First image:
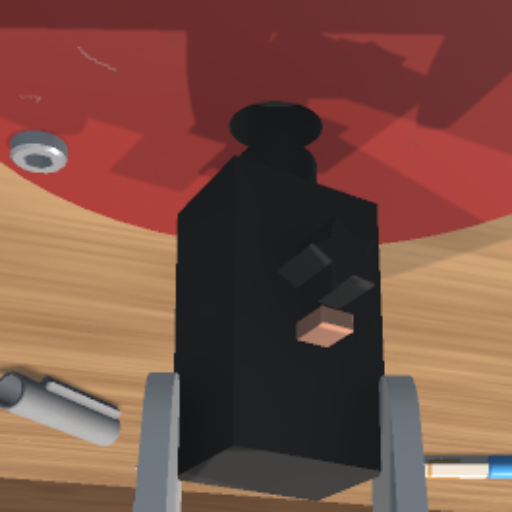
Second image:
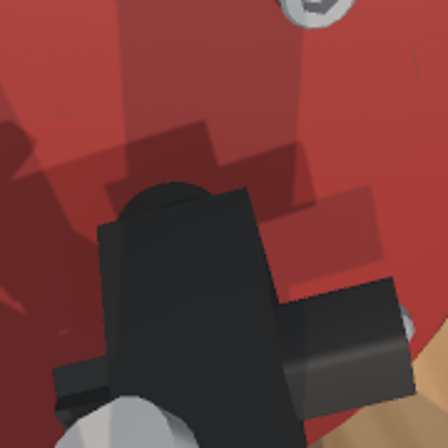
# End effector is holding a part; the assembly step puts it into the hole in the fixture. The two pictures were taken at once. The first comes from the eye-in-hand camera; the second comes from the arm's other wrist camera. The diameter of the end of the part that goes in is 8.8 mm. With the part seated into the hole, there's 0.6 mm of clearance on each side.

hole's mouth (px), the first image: (275,127)
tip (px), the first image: (276,163)
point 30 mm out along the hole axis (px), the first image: (274,398)
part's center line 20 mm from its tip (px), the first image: (277,333)
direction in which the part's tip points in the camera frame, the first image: [-0.01, -0.96, 0.29]
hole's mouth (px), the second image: (170,227)
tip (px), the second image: (191,234)
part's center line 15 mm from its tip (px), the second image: (207,362)
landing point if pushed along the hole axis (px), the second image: (185,212)
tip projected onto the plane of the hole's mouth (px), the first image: (276,137)
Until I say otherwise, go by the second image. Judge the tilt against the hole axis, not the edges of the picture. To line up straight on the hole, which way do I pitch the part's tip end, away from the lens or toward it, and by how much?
Away from the lens, 2°
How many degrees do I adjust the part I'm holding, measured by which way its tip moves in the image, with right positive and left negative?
-4°
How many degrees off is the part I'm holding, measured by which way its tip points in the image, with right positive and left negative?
4°
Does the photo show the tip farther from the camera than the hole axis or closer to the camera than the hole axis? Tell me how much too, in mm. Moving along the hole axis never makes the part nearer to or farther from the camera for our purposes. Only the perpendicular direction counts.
1.3 mm closer
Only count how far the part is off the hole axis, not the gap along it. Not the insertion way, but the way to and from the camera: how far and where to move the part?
1.3 mm farther from the camera
